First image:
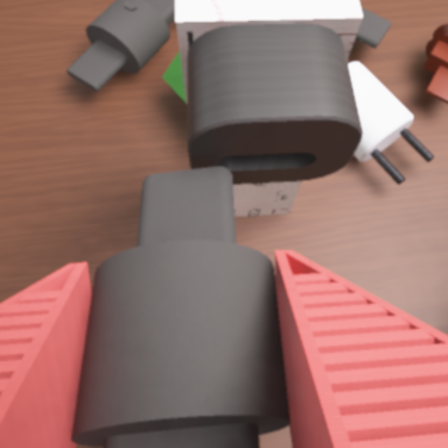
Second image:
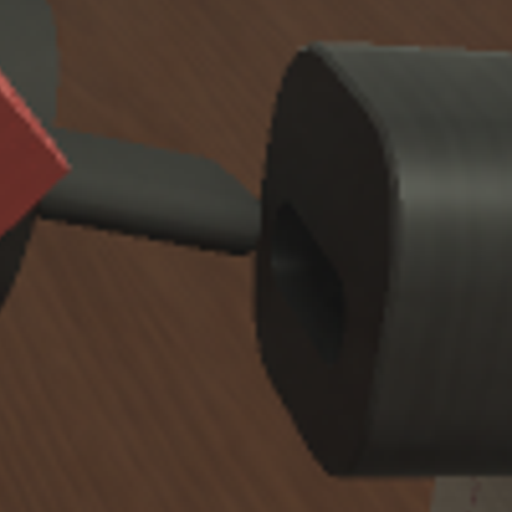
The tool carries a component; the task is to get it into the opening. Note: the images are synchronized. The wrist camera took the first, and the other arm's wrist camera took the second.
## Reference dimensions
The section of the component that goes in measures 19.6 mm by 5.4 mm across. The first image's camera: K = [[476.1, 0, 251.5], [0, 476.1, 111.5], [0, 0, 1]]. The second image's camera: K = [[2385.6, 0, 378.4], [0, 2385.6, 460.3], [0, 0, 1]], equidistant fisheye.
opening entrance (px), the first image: [266, 161]
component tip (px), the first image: [187, 176]
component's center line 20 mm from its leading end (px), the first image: [186, 265]
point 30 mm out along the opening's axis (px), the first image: [280, 305]
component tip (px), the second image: [230, 207]
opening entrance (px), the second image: [306, 280]
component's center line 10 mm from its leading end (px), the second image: [128, 187]
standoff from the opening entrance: 2.3 mm
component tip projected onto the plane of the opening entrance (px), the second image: [254, 208]
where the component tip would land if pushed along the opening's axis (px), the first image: [187, 166]
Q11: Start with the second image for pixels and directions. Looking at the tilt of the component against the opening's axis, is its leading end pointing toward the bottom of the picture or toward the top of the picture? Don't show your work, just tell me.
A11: down
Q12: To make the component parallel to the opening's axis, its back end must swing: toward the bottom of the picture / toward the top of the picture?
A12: down
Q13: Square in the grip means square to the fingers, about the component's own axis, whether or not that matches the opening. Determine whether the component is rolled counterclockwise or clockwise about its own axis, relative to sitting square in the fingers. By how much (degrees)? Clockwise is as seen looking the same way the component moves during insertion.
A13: counterclockwise, 8 degrees
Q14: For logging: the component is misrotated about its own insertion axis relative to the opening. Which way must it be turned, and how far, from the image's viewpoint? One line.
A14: clockwise 8 degrees
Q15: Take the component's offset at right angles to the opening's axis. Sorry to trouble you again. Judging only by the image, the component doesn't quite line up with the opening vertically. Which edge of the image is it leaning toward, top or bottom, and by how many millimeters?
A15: Top, 6.4 mm
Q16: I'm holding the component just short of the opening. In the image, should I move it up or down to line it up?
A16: down
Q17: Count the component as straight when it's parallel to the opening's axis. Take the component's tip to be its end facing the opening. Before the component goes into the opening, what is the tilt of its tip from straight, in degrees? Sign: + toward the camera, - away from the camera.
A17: -4°
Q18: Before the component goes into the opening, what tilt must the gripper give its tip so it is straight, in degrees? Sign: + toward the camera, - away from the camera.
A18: +4°
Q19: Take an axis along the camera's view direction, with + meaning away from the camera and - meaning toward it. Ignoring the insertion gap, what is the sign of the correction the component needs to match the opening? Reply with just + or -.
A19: -
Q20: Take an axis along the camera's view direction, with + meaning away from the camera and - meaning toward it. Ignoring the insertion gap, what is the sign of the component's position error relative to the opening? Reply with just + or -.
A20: +
